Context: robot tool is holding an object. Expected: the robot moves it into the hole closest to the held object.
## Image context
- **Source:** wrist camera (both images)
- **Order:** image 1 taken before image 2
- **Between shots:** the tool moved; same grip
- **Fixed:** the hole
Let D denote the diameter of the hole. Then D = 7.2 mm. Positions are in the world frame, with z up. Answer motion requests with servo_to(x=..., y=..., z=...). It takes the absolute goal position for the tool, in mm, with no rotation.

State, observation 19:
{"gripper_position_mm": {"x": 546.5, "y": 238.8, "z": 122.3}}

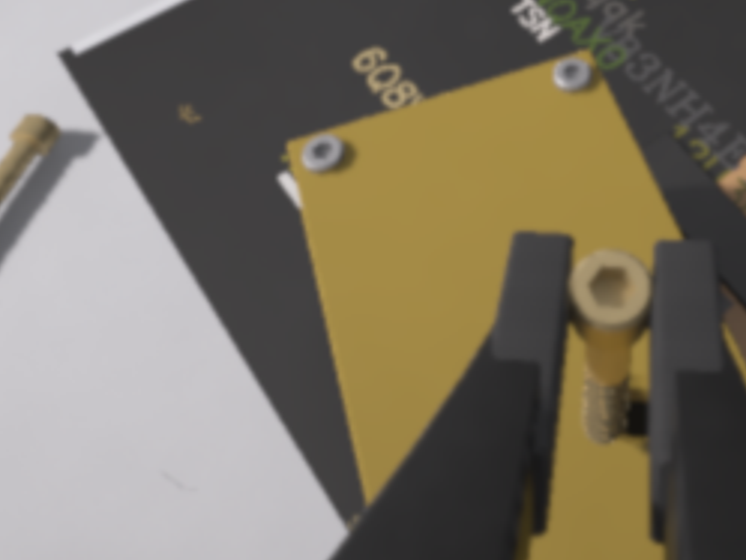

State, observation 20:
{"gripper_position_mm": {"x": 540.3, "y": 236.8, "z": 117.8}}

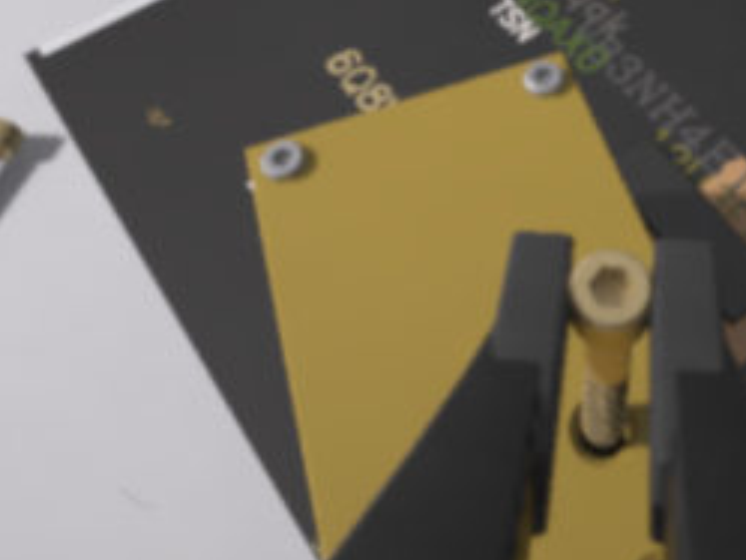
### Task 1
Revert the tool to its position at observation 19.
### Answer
servo_to(x=546.5, y=238.8, z=122.3)
